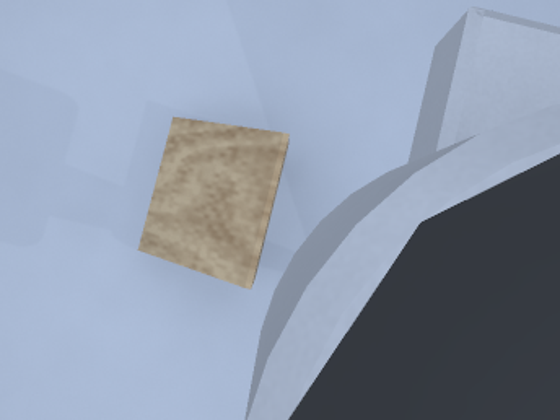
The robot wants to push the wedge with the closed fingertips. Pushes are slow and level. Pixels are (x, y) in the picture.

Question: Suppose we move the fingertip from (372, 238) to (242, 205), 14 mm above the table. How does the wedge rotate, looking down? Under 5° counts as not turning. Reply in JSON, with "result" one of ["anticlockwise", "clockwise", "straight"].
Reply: {"result": "straight"}

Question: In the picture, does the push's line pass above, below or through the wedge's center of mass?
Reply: Through it

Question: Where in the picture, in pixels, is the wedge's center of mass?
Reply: (227, 200)

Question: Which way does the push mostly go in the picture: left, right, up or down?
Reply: left
